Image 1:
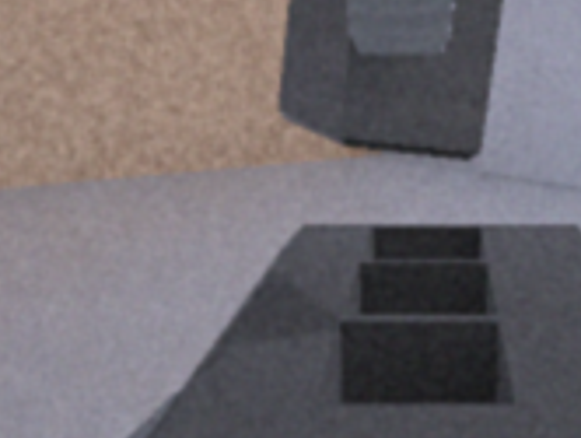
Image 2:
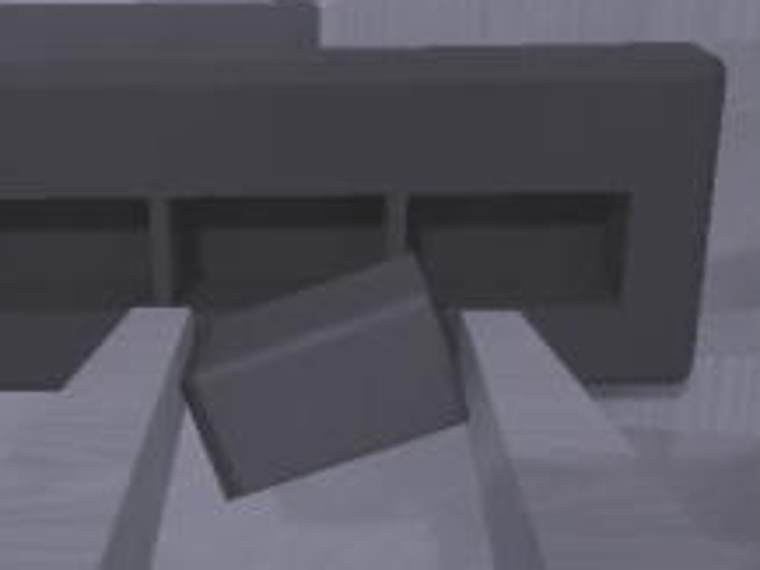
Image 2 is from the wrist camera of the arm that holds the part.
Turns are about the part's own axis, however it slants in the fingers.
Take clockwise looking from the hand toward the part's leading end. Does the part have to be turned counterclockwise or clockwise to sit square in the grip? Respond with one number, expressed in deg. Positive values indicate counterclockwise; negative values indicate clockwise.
-20
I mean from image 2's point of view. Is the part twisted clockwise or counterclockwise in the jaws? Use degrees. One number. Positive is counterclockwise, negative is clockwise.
20
